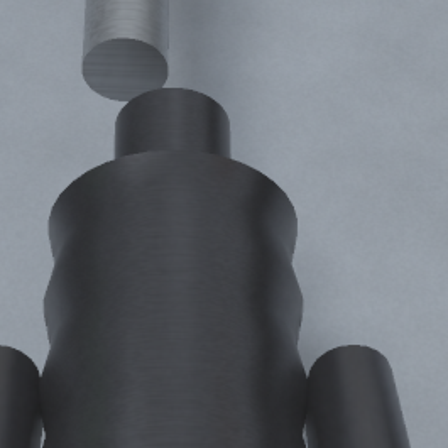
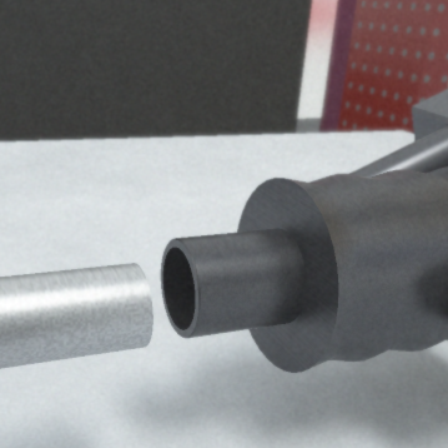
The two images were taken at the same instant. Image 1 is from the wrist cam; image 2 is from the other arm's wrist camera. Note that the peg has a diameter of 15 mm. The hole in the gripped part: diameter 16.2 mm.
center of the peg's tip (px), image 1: (125, 70)
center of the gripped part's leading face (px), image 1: (172, 127)
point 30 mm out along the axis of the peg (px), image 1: (121, 208)
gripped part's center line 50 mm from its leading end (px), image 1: (173, 382)
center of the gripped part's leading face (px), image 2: (178, 288)
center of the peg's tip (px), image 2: (138, 305)
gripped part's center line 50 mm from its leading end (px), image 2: (389, 262)
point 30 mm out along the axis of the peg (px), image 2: (286, 286)
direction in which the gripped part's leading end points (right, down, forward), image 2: [-0.94, 0.12, -0.33]
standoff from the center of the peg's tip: 11.1 mm
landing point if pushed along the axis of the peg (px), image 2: (123, 295)
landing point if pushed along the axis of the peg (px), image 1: (172, 79)
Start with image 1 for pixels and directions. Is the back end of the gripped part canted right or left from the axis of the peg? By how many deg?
0°
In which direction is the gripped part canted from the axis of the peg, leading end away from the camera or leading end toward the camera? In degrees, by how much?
0°
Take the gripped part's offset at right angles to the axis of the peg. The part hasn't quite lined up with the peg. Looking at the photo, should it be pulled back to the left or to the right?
It should be pulled back to the left.
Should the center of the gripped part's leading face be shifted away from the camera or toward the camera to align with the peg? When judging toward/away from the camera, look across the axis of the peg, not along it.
toward
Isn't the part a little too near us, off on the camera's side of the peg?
No
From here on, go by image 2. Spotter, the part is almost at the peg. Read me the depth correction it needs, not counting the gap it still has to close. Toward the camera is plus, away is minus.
+8.2 mm
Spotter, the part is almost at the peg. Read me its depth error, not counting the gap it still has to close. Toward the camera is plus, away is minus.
-8.2 mm
